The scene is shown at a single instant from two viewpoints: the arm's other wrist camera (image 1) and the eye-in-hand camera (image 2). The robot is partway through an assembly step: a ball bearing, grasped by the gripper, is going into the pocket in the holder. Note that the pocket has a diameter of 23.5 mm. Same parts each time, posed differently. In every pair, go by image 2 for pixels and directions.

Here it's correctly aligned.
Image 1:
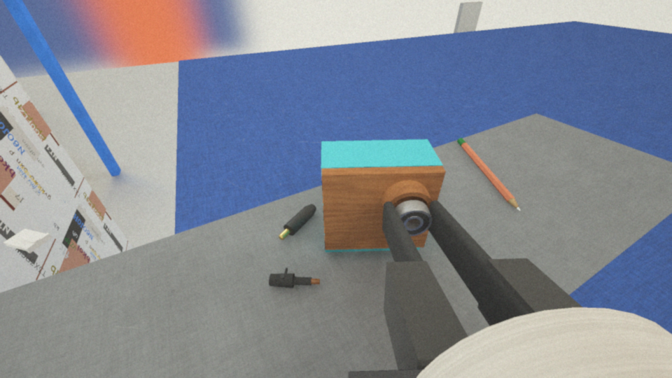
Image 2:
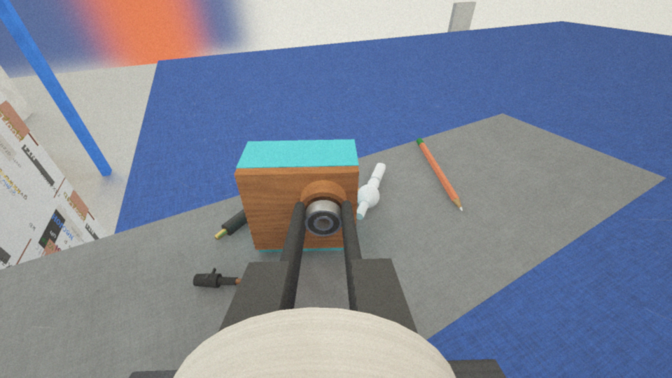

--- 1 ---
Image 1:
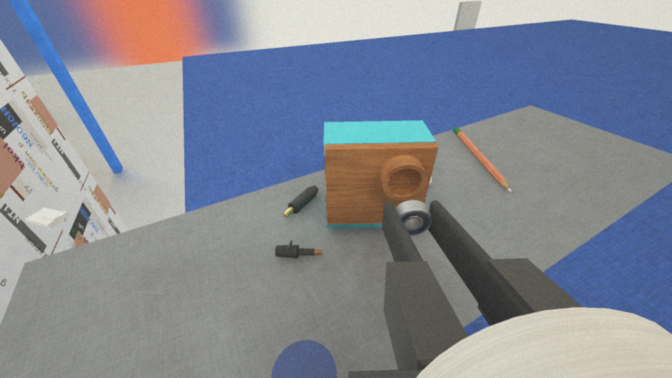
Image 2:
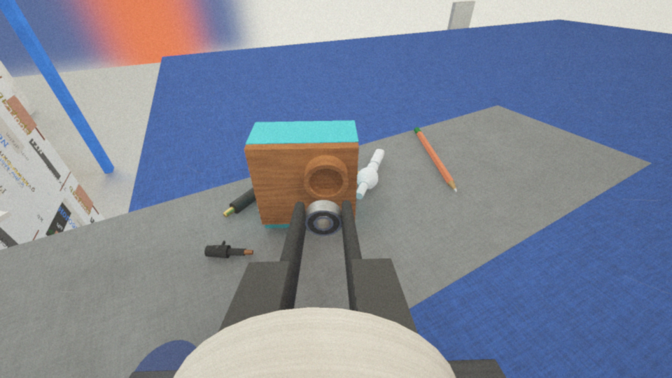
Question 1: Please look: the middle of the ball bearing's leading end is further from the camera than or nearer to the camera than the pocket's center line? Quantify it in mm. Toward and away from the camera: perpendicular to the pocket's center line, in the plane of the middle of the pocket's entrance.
Further, 4.7 mm
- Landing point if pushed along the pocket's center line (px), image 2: (323, 188)
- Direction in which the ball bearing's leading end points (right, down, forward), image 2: [-0.03, -0.62, 0.79]

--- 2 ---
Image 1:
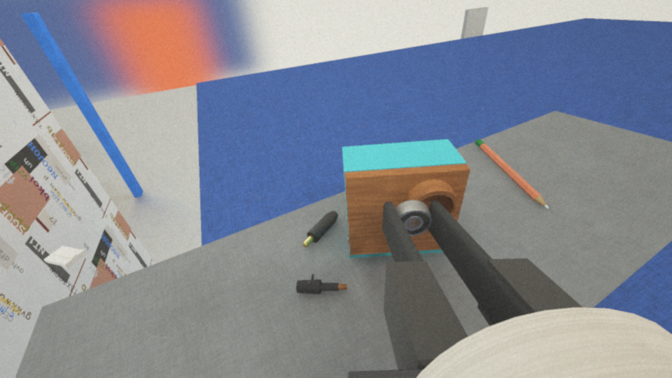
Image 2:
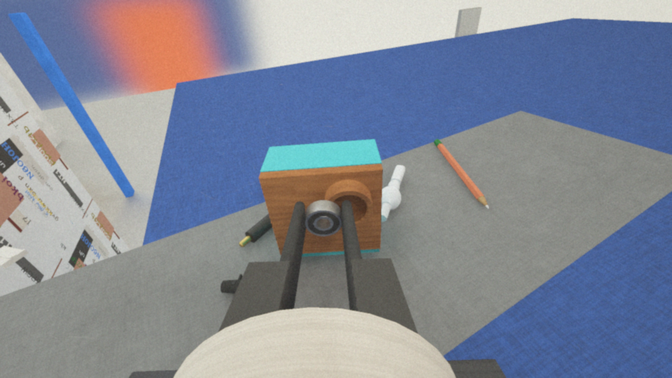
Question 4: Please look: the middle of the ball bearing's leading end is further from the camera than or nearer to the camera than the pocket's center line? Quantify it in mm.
Further, 1.2 mm
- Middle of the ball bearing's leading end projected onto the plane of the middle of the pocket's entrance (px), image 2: (323, 212)
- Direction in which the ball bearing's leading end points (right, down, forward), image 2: [-0.03, -0.62, 0.78]

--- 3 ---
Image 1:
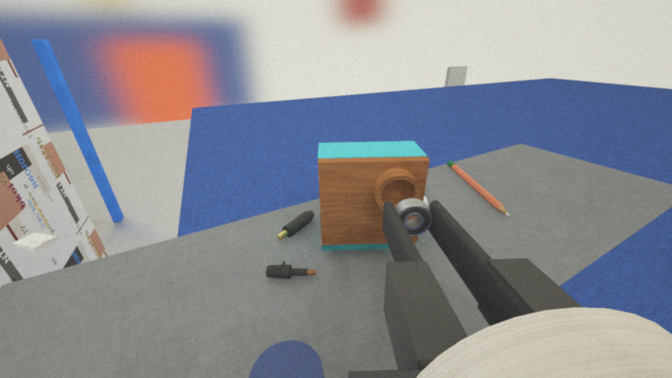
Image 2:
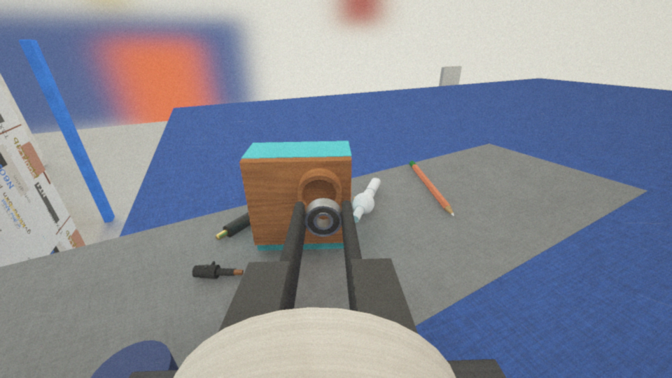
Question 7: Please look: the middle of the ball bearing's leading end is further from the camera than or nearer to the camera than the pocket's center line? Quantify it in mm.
Further, 2.0 mm
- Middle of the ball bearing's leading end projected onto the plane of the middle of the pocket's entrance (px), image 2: (323, 198)
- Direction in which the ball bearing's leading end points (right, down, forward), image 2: [-0.03, -0.46, 0.89]

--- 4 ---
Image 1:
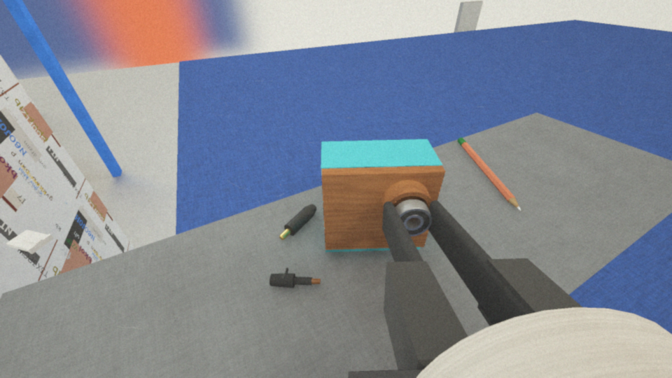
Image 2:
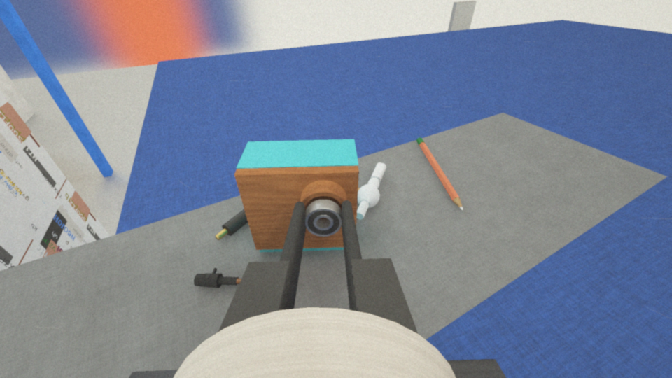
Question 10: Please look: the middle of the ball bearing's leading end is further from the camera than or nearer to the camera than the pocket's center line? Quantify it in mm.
Nearer, 0.1 mm
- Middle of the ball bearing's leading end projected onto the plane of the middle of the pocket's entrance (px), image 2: (323, 210)
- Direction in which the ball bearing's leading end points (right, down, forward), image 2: [-0.03, -0.56, 0.83]
